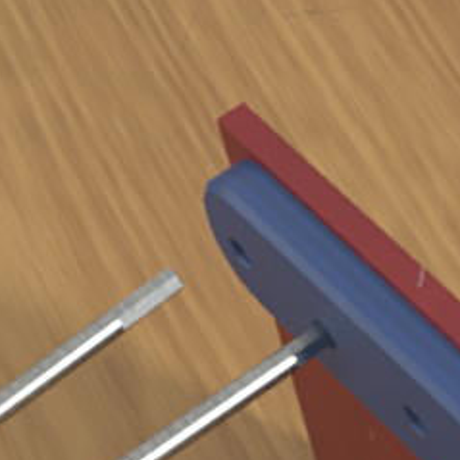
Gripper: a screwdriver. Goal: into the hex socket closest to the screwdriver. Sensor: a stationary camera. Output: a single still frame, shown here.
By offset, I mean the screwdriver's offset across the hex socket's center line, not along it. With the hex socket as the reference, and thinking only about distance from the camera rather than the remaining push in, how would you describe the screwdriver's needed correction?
Further from the camera
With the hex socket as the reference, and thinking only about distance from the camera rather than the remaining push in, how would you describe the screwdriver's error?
Closer to the camera than the target
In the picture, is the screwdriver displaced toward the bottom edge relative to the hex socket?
No
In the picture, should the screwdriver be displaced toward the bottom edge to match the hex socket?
Yes
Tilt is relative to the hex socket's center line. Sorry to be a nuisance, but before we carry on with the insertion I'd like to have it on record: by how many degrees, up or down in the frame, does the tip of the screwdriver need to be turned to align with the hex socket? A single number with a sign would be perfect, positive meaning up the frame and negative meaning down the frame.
-2.9°
